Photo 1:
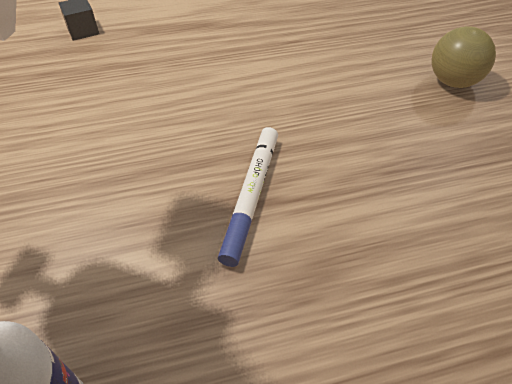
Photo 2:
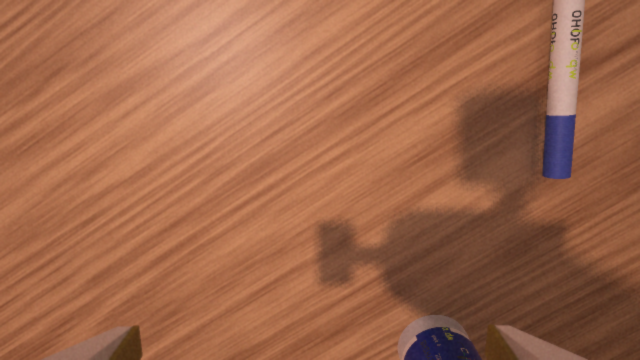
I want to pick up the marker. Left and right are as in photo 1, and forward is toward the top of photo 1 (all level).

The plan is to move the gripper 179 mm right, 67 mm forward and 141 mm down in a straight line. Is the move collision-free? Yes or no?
Yes
